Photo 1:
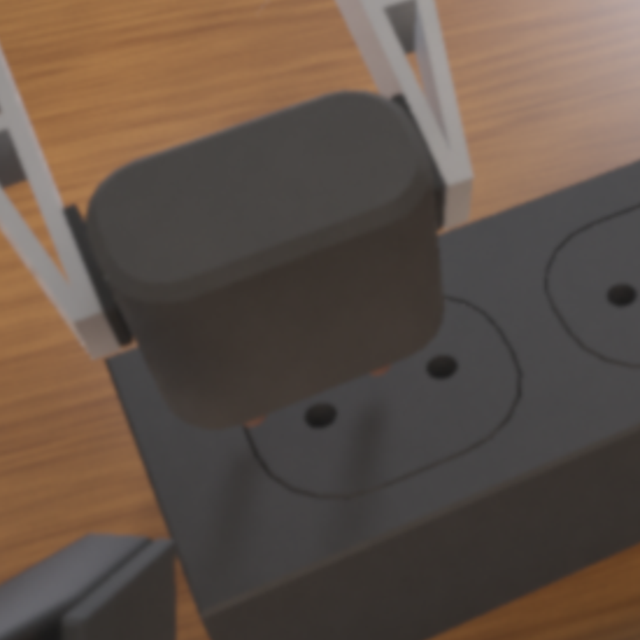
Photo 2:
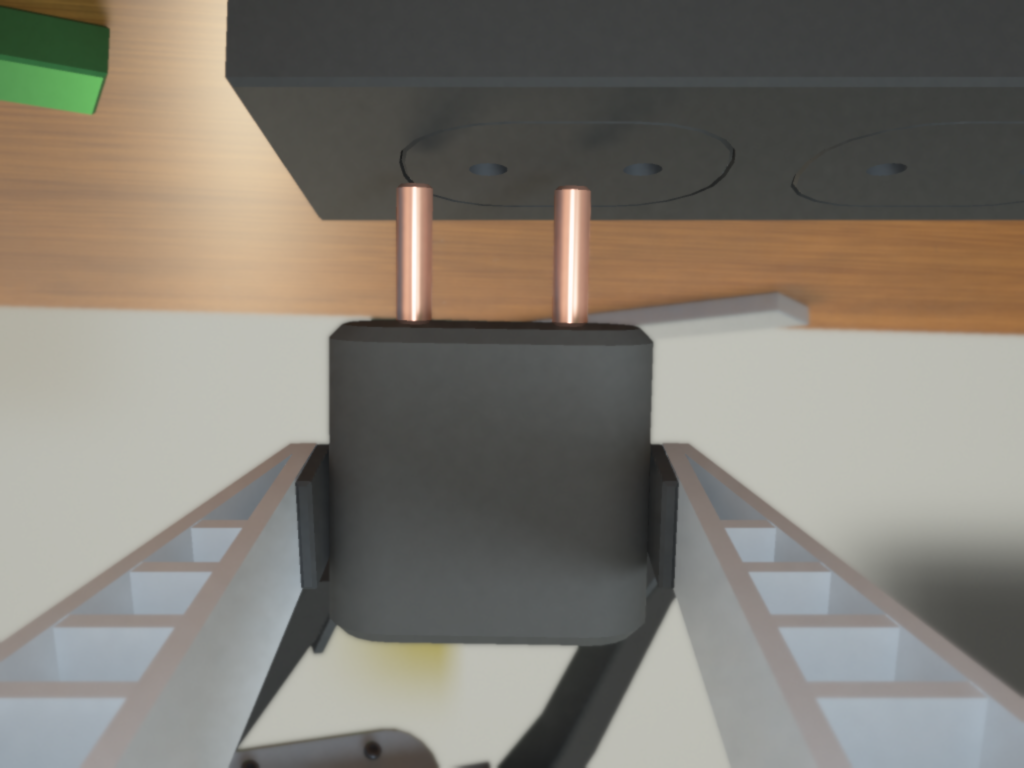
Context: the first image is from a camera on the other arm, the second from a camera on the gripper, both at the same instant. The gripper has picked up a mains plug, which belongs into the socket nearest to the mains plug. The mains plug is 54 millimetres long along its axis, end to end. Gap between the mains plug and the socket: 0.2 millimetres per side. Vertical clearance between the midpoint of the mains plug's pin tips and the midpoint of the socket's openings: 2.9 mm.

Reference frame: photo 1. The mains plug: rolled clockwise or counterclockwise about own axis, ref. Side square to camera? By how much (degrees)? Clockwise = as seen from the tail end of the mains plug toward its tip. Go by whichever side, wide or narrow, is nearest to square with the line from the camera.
Counterclockwise, 8 deg

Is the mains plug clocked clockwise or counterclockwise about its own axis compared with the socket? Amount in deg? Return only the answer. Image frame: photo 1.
0 deg

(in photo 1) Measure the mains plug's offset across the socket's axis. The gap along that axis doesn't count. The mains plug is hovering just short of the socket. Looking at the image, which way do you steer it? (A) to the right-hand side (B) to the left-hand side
A

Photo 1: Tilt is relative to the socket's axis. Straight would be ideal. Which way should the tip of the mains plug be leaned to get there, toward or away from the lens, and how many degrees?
Toward the lens, 13°

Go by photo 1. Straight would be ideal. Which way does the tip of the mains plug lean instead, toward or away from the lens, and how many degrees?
Away from the lens, 13°
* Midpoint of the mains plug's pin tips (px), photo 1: x=315, y=388
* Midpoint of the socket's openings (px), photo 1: x=382, y=391
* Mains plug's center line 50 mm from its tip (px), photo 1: x=264, y=202
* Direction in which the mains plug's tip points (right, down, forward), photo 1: [-0.09, 0.47, 0.88]
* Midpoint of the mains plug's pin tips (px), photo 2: x=493, y=185
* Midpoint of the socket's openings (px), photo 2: x=565, y=169
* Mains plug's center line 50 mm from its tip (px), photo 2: x=488, y=589
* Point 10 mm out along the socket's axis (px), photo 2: x=566, y=249
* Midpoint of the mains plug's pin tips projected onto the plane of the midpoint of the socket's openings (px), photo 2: x=493, y=162
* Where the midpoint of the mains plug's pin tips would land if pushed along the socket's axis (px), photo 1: x=318, y=400
